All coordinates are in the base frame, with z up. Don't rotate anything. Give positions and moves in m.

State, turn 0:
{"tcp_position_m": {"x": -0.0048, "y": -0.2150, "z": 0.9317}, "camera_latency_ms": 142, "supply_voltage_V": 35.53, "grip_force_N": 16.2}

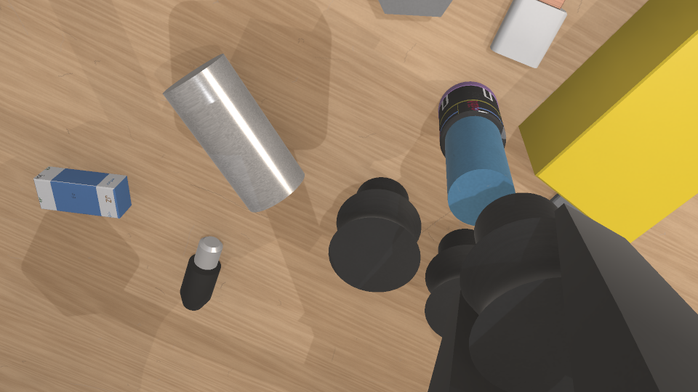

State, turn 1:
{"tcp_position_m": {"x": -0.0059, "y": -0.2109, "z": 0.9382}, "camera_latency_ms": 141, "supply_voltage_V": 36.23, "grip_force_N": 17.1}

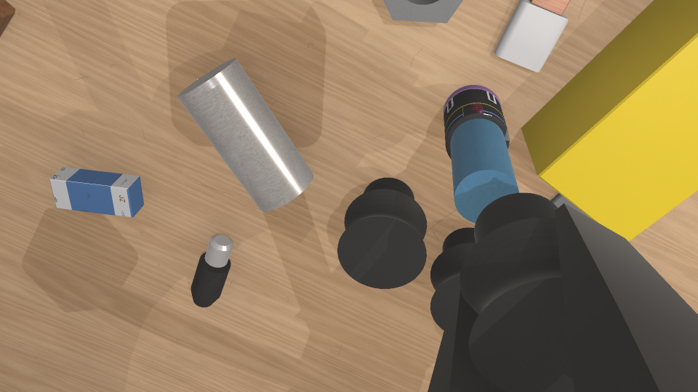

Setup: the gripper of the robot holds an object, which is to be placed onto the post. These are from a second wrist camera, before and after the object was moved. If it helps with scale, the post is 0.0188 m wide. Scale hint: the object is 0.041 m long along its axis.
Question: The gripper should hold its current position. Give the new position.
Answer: {"x": -0.0059, "y": -0.2109, "z": 0.9382}
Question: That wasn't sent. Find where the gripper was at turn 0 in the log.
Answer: {"x": -0.0048, "y": -0.2150, "z": 0.9317}
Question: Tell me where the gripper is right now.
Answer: {"x": -0.0059, "y": -0.2109, "z": 0.9382}
